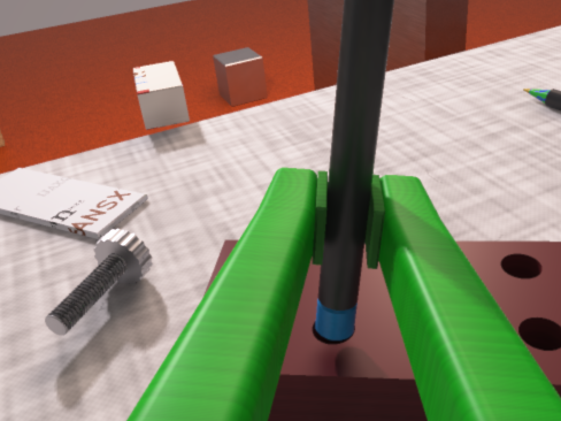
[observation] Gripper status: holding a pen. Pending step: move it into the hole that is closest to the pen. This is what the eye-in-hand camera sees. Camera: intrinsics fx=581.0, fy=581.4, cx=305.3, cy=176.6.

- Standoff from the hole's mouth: 3.6 mm
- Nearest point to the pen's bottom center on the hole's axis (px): (332, 317)
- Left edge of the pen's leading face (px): (319, 329)

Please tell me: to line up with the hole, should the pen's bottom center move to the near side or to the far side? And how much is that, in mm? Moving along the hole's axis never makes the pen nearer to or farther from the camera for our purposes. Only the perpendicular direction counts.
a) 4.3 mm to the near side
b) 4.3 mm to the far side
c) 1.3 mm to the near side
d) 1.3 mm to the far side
b

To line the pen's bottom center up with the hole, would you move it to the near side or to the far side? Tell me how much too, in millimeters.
Far side, 4.3 mm
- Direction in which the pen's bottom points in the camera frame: [-0.06, 0.91, 0.41]
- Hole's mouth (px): (333, 328)
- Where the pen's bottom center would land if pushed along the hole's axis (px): (335, 341)

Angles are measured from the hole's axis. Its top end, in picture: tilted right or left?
right

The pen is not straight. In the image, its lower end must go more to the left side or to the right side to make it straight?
right
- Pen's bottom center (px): (334, 330)

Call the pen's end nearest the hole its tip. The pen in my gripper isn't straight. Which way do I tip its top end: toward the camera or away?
Toward the camera.

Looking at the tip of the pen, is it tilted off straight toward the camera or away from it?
Toward
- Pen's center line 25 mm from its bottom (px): (344, 238)
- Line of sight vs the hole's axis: 45 degrees
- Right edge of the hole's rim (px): (355, 326)
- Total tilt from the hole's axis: 10 degrees
